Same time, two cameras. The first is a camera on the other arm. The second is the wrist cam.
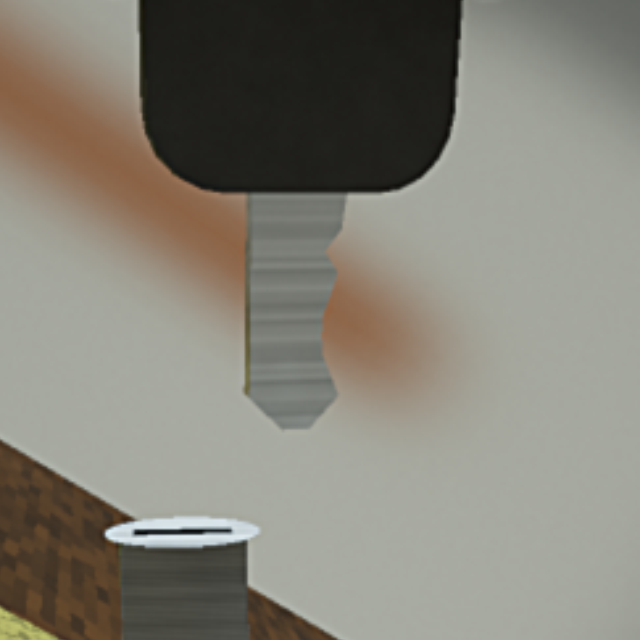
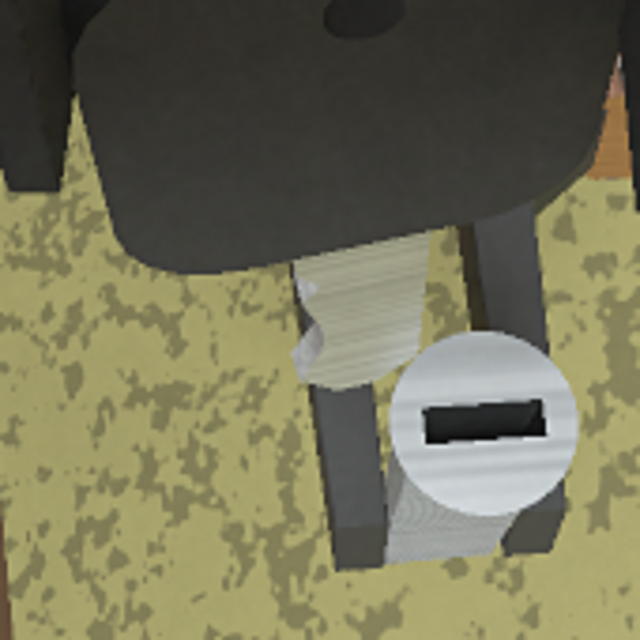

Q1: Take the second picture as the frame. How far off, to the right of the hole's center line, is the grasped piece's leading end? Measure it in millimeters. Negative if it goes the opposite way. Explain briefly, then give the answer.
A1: Tip at (352, 372), hole at (484, 422)
Gap along the axis ≈ 10.0 mm
Pushed straight in, it lands at (347, 409)
Its miss has a component of 134.7 px to the left
Scale that way ≈ 13.05 px/mm
Offset = 134.7 / 13.05 = 10.3 mm
=> -10.3
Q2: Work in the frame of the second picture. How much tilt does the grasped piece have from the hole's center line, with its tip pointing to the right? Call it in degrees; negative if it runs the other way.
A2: 4
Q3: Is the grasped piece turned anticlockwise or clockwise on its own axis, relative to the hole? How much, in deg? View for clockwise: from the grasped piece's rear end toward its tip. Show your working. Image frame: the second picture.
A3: Across its tip, its midline runs from (334, 376) to (370, 367)
Matched to the hole, that would run from (333, 373) to (371, 370)
So it's rolled about 9° anticlockwise
=> 9 degrees anticlockwise
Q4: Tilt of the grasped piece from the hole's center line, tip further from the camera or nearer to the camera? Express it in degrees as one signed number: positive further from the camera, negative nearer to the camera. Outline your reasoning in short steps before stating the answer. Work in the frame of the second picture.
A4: If it were straight, the grasped piece would be seen about 17° from end-on
It's seen about 25° from end-on
Its rear end leans 25 - 17 = 8° further from the camera, so its tip points nearer to the camera
=> -8
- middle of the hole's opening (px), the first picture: (182, 532)
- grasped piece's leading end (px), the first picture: (292, 426)
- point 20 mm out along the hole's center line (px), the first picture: (176, 315)
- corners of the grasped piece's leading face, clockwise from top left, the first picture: (275, 424), (303, 423), (309, 428), (281, 430)
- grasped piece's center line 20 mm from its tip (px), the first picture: (297, 199)
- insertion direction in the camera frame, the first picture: [0.01, 0.97, 0.26]
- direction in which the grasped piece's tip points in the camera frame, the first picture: [-0.02, 0.92, 0.39]
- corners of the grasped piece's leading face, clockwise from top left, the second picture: (330, 362), (366, 354), (374, 381), (338, 390)
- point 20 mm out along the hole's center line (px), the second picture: (520, 342)
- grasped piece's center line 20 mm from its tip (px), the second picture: (354, 227)
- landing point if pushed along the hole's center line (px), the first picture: (293, 532)
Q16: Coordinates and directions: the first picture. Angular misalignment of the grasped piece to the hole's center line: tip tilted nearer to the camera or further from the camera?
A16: further
